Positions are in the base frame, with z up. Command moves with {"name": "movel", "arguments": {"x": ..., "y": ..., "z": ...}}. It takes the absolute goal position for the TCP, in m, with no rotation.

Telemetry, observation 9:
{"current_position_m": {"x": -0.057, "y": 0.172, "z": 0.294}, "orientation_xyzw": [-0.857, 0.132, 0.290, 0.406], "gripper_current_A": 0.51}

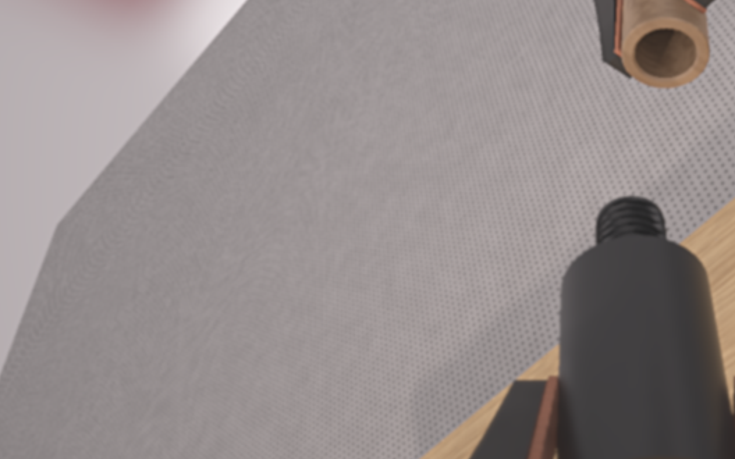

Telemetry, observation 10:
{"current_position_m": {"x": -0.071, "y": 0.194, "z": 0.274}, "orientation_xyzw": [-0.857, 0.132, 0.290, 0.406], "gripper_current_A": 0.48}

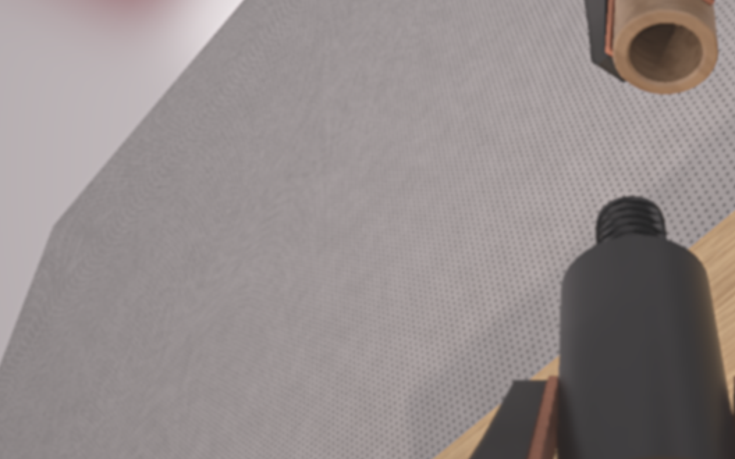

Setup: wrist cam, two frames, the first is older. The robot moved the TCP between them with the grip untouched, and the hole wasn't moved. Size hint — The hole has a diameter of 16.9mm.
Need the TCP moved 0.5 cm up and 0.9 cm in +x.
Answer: {"name": "movel", "arguments": {"x": -0.062, "y": 0.194, "z": 0.279}}

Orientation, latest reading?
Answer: [-0.857, 0.132, 0.290, 0.406]

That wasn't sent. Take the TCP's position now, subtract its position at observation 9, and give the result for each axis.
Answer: {"x": -0.014, "y": 0.022, "z": -0.020}
